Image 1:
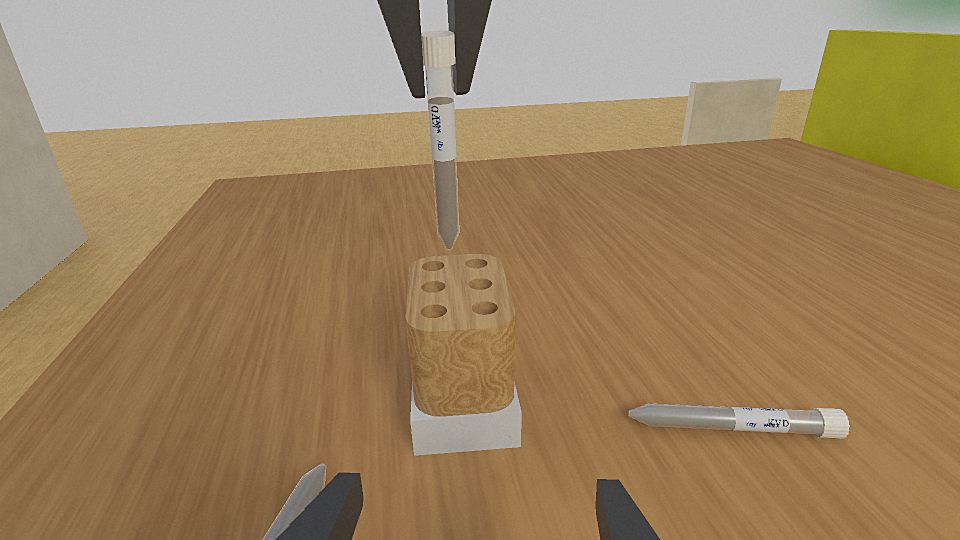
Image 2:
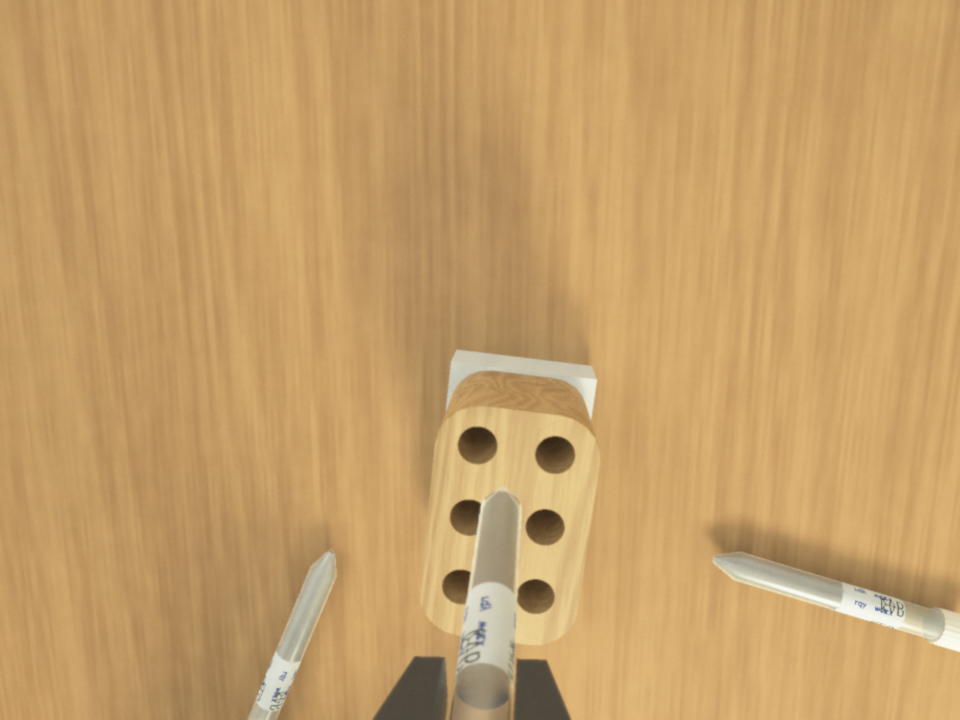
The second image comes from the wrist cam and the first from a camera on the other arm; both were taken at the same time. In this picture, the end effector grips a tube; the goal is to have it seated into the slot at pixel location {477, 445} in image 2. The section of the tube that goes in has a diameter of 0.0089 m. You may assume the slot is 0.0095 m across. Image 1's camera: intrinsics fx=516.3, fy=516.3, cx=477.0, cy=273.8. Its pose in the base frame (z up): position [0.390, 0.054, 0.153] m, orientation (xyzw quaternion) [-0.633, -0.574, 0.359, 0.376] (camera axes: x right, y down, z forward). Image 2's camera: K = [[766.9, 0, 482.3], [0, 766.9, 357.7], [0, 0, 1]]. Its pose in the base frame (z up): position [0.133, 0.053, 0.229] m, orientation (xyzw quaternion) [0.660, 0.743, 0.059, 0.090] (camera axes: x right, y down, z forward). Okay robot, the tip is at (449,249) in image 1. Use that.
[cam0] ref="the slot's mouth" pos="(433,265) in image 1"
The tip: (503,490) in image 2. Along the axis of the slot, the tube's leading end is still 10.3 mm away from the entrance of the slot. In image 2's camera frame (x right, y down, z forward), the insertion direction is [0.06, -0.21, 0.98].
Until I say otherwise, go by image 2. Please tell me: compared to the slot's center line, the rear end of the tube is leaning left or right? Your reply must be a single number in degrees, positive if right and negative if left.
0
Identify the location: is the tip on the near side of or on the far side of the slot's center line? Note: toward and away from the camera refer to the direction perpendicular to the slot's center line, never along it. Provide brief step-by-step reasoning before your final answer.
Image 2: tip at (503,490), slot at (477,445)
Image 1: tip at (449,249), slot at (433,265)
Let g be the gap along the axis, d the offset away from image 2's camera, and s the offset to the right in image 2
s ≈ 7.2 mm
In image 2 it looks 8.9 mm out along the axis: 0.32 g + 0.94 d - 0.06 s = 8.9
In image 1 it looks 6.3 mm out along the axis: 0.9 g - 0.44 d - 0.02 s = 6.3
Solving: g = 10.3 mm, d = 6.4 mm
=> Far side
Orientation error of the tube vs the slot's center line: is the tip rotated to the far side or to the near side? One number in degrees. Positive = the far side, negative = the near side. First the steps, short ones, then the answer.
If it were straight, the tube would be seen about 22° from end-on
It's seen about 30° from end-on
Its rear end leans 30 - 22 = 8° to the far side, so its tip points to the near side
=> -8
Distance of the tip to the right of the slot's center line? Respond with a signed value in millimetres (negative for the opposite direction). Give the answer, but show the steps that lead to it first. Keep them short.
Tip at (503,490), slot at (477,445)
Gap along the axis ≈ 10.3 mm
Pushed straight in, it lands at (504,474)
Its miss has a component of 30.4 px right
Scale that way ≈ 4.2 px/mm
Offset = 30.4 / 4.2 = 7.2 mm
=> +7.2
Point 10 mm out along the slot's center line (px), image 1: (431,244)
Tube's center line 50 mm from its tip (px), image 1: (442,128)
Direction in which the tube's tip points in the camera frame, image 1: [0.02, 0.82, 0.58]
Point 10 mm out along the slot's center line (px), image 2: (474,459)
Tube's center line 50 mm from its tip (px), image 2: (487,642)
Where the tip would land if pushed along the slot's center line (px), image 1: (450,271)
